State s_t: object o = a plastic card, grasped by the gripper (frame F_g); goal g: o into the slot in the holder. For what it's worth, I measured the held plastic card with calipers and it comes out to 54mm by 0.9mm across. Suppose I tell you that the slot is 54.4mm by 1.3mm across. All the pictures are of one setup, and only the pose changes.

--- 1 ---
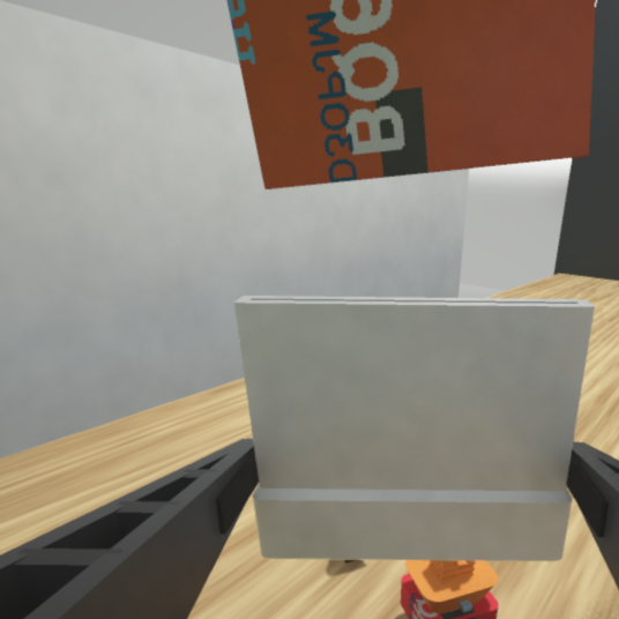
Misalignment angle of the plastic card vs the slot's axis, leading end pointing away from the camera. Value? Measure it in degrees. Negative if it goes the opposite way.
0

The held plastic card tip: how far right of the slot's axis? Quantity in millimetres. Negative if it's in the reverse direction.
1

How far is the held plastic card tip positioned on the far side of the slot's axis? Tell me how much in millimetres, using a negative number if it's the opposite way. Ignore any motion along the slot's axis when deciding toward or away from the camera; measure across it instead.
9
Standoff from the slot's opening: 19 mm

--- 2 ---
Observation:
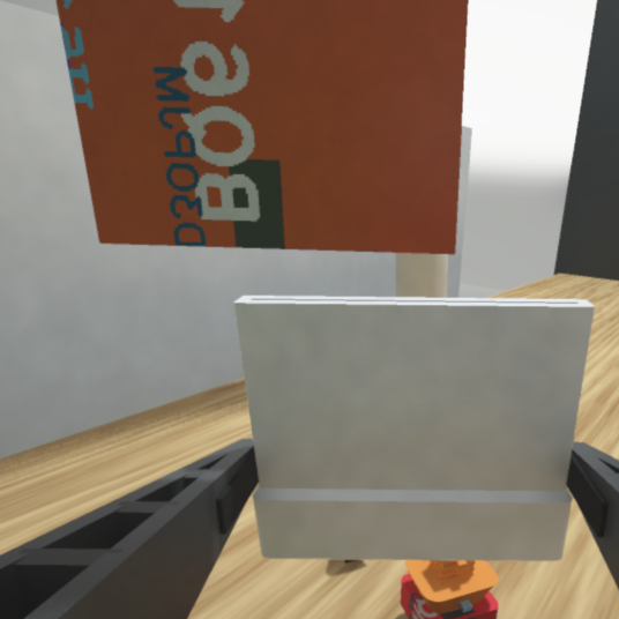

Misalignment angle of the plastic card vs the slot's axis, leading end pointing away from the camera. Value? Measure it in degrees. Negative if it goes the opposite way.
-4

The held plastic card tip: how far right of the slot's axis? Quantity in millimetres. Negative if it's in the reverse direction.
-21

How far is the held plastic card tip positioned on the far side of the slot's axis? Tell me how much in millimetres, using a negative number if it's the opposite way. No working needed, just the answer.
-2
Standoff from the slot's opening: 9 mm

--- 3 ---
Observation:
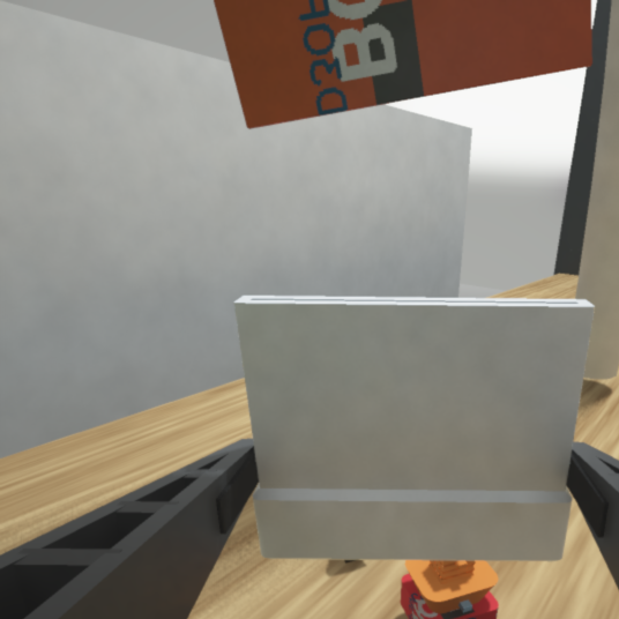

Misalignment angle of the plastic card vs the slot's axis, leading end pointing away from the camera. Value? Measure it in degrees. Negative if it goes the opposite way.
1

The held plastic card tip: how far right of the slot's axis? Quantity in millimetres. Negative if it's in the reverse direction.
0

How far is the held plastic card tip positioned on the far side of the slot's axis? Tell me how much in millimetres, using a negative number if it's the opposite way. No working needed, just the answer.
8
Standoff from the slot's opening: 30 mm

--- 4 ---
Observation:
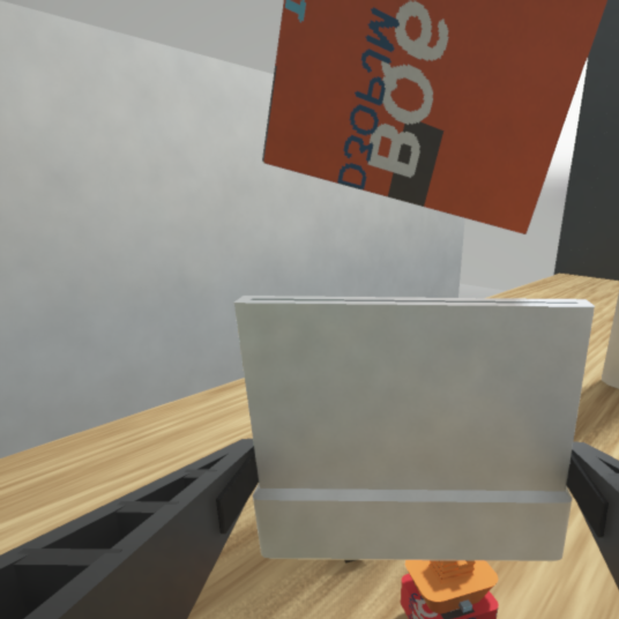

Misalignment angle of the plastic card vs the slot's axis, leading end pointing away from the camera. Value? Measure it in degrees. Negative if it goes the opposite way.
0

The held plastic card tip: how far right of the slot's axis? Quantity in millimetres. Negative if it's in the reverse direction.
0

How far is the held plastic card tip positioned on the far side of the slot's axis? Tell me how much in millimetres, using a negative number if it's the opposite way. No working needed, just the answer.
11
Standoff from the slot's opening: 14 mm

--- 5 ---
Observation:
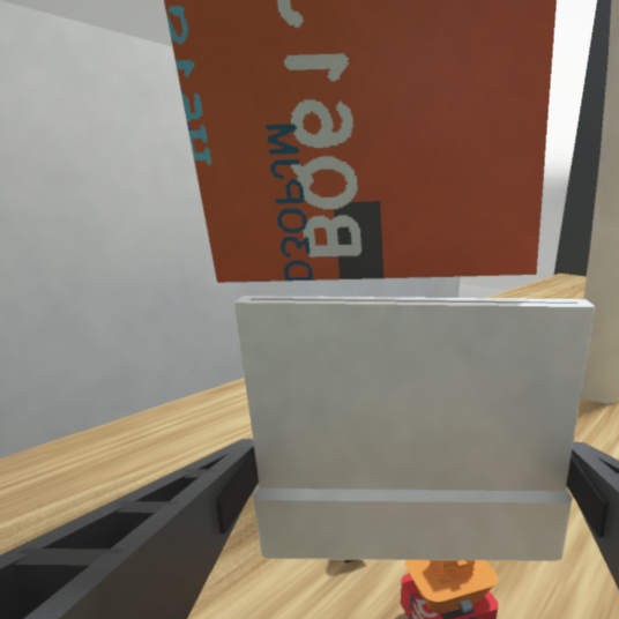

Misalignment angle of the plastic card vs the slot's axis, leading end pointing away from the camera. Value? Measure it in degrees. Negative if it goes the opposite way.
0

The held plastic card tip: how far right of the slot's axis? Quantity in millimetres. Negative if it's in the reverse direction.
-6

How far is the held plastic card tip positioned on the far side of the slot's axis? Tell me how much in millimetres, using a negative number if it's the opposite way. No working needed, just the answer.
3
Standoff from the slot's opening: 3 mm

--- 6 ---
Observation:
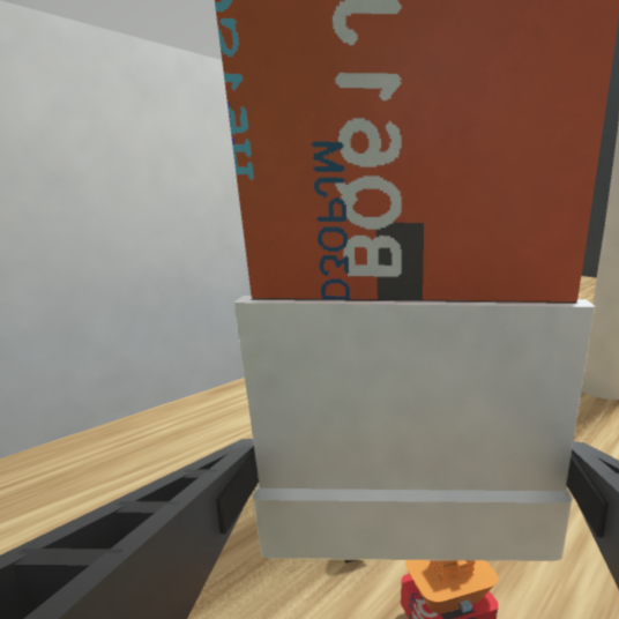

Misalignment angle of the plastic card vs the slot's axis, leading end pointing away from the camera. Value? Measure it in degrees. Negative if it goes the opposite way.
0

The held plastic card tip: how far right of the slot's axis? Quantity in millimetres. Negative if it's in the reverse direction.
0

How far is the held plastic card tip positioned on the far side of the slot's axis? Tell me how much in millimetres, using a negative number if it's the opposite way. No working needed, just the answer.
0
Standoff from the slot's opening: 0 mm
